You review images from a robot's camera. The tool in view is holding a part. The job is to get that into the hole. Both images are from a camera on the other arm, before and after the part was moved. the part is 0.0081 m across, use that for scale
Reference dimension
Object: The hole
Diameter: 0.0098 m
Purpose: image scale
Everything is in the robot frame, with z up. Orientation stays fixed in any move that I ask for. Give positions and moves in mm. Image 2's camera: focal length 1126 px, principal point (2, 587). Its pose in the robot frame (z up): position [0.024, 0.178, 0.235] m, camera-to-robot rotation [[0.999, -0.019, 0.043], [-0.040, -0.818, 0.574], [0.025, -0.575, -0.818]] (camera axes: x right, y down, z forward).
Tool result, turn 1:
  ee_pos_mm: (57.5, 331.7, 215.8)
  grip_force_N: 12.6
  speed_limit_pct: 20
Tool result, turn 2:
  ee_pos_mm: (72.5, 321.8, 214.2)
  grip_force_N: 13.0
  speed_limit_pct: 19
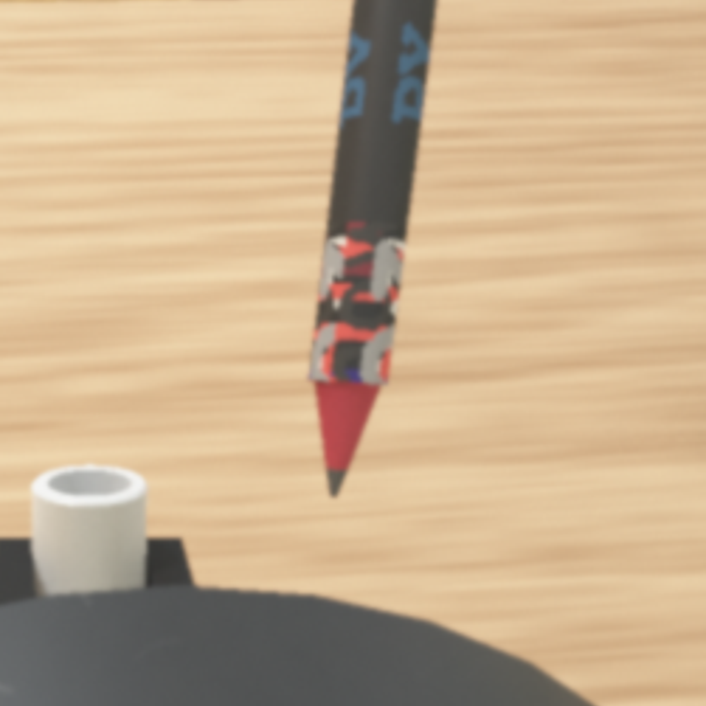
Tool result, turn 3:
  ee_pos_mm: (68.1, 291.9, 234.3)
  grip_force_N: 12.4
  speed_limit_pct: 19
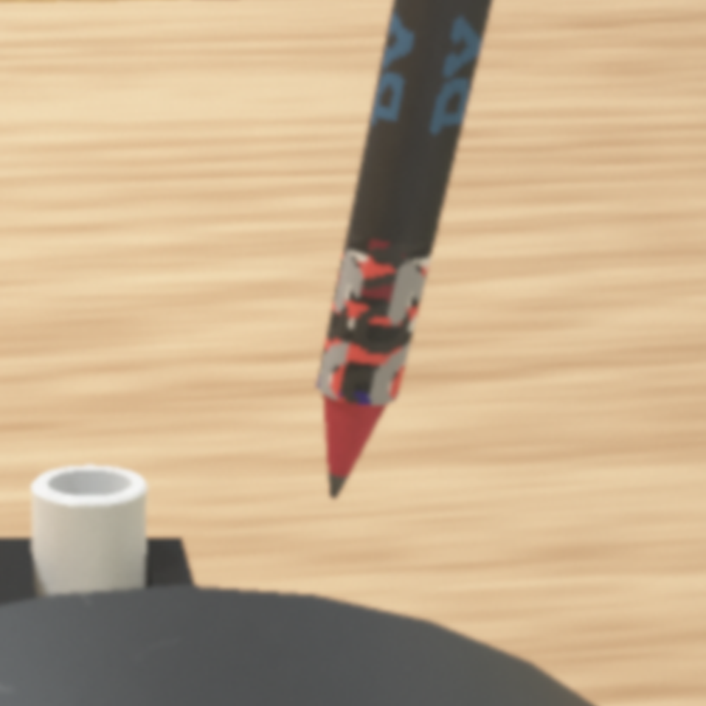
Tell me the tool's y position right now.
291.9 mm

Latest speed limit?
19%

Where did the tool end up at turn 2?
(72.5, 321.8, 214.2)

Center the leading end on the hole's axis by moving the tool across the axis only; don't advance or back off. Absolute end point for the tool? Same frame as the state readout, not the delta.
(43.0, 298.9, 229.4)
